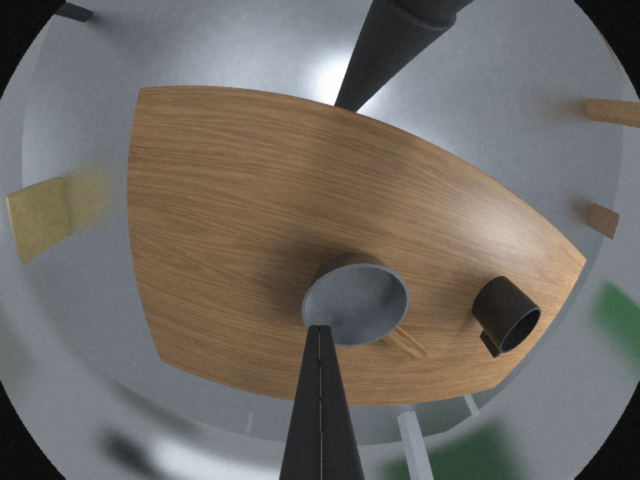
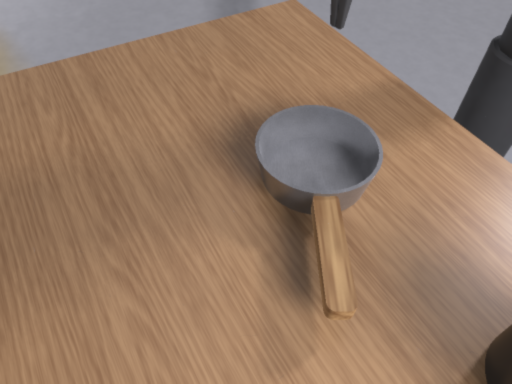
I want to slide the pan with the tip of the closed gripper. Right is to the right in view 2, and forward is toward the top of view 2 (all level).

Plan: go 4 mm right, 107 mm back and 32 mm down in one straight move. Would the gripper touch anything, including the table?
No.
